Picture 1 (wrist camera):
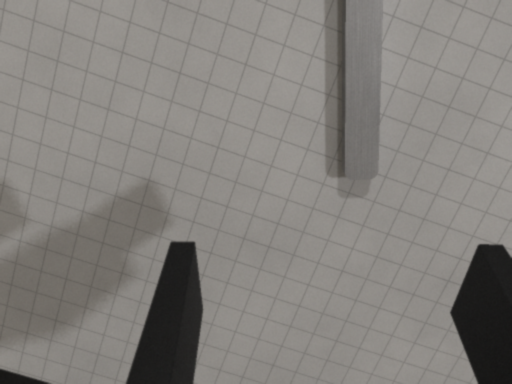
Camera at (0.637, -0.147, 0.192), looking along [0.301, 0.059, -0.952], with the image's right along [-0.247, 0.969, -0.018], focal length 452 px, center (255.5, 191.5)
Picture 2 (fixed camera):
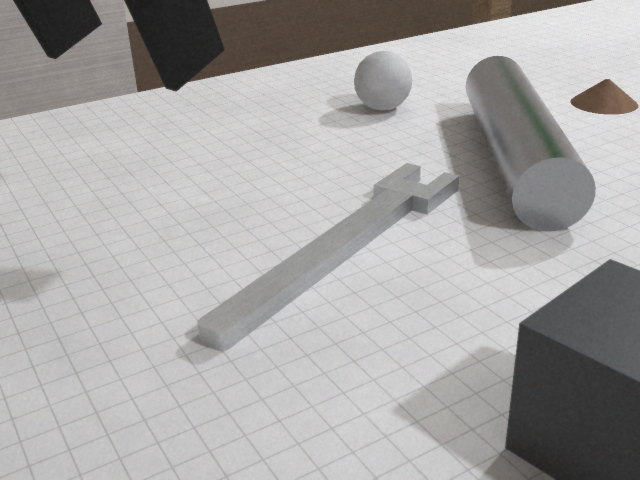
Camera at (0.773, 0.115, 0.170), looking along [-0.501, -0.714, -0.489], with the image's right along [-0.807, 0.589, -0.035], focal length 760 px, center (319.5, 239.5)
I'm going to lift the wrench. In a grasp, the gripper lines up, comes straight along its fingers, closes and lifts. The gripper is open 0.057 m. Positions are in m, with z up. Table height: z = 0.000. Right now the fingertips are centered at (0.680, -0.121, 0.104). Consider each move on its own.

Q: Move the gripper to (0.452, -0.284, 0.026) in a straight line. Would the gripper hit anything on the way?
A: Yes.

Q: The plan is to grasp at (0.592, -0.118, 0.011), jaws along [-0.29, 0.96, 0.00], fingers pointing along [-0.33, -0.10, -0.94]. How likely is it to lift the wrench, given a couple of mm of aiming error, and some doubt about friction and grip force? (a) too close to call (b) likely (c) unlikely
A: a

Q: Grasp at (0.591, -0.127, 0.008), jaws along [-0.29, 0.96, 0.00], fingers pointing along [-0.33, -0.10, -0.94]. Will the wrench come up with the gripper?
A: Yes

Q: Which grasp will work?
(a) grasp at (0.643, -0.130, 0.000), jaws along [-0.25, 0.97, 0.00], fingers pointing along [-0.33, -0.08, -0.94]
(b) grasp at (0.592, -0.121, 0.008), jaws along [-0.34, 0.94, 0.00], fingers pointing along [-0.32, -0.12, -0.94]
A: (b)

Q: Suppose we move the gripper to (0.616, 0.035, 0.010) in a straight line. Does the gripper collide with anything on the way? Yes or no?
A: Yes

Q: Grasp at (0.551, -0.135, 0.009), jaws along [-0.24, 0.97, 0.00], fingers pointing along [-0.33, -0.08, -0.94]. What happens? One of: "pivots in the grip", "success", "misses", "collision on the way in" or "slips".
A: success

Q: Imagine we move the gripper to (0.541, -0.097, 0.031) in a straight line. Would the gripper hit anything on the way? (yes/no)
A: no

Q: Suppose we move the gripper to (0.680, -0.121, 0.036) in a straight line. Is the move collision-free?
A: Yes
